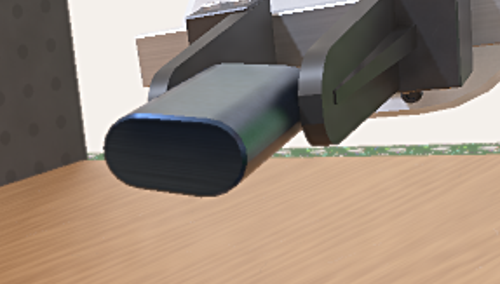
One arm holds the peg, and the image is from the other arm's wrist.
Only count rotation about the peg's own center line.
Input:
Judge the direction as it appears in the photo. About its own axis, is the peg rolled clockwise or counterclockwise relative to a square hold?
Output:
clockwise
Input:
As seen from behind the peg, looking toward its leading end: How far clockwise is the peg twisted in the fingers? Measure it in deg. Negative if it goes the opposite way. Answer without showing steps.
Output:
-10
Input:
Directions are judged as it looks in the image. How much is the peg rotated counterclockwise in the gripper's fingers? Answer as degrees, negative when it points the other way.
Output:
-10
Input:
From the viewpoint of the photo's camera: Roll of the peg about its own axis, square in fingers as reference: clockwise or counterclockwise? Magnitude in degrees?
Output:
clockwise, 10 degrees
